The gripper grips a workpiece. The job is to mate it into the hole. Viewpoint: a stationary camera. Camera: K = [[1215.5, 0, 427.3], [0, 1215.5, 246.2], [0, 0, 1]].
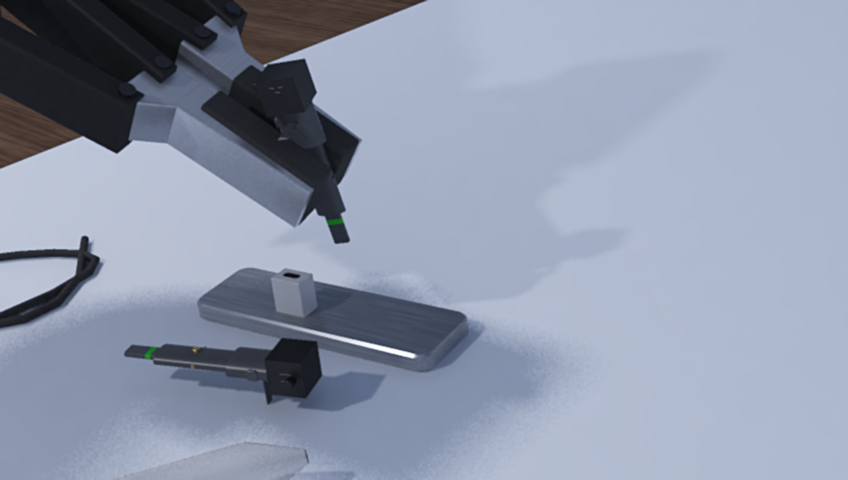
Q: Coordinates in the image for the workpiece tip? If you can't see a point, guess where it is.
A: [342, 241]
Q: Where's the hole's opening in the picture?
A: [291, 275]
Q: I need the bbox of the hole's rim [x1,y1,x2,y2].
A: [283, 272, 299, 278]
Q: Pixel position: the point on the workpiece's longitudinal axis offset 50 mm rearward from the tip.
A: [286, 90]
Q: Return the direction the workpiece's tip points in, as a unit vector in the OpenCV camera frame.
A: [0.26, 0.81, 0.52]
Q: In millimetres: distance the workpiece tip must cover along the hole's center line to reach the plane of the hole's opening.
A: 11 mm
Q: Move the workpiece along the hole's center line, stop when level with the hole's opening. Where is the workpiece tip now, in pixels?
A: [347, 276]
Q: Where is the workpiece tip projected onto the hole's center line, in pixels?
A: [286, 241]
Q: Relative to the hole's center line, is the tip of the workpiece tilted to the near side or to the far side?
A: far side
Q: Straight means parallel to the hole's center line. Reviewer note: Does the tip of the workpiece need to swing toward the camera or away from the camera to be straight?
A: The tip needs to swing 4.2° toward the camera.
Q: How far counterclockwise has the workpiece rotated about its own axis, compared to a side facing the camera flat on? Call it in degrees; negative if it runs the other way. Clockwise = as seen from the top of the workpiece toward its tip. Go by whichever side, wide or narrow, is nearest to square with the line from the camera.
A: -26.8
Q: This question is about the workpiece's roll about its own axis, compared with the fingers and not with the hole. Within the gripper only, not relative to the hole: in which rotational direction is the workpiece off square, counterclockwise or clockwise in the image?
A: Counterclockwise
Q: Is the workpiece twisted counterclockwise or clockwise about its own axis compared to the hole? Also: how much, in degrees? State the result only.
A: counterclockwise, 16.5°
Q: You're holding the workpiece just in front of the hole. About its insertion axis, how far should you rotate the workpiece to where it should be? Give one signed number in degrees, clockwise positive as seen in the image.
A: +16.5°
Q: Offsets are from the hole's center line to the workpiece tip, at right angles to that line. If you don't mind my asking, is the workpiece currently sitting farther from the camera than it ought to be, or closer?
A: closer
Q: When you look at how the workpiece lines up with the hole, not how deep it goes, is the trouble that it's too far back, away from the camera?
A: No
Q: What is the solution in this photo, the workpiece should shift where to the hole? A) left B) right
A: A
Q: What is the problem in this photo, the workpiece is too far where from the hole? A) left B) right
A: B
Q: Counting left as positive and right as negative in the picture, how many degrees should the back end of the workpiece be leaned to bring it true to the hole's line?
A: -10.7°
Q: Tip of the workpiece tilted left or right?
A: Right
